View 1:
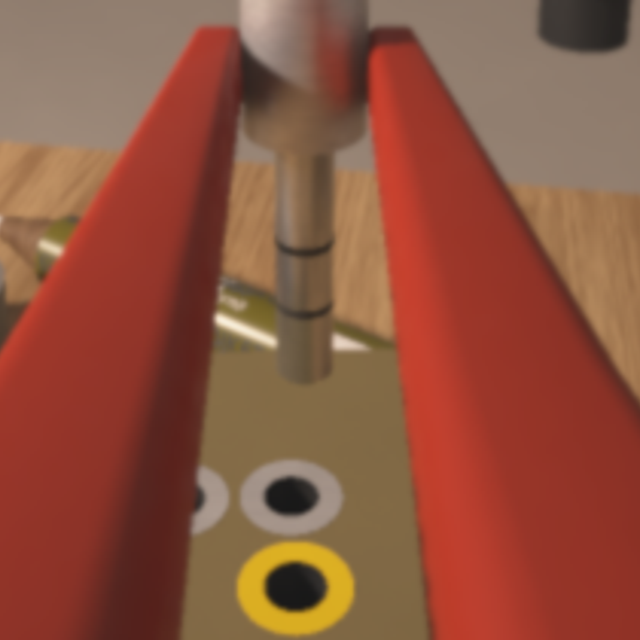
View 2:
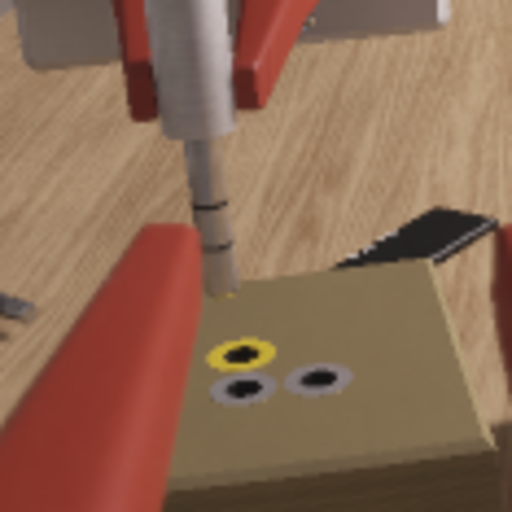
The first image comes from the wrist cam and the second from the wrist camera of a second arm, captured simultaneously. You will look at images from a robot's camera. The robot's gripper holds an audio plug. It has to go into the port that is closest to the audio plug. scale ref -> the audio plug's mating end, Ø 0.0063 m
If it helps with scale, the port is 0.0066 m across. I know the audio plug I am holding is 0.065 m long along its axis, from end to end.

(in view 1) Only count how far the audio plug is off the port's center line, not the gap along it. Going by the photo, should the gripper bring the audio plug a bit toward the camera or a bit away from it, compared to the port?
A bit away from the camera, 1.5 mm.

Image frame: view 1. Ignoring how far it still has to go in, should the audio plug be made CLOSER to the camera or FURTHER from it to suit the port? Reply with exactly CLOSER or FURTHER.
FURTHER

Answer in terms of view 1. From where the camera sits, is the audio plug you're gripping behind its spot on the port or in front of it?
In front

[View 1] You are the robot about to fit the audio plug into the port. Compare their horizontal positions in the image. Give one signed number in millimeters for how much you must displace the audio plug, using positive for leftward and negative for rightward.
+1.4 mm

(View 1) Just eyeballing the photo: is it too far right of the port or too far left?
It's too far right.

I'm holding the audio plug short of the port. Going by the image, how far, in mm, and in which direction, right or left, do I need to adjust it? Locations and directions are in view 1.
1.4 mm, left
